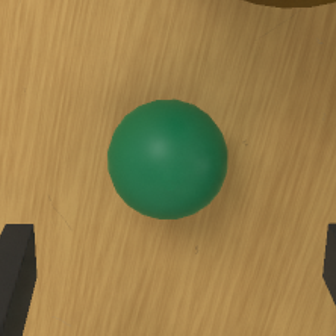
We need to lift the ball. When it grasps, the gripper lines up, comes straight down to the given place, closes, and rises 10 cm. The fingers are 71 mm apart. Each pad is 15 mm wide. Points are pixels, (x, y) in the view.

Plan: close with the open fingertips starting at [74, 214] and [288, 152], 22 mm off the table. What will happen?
It's held firmly, and lifts cleanly.
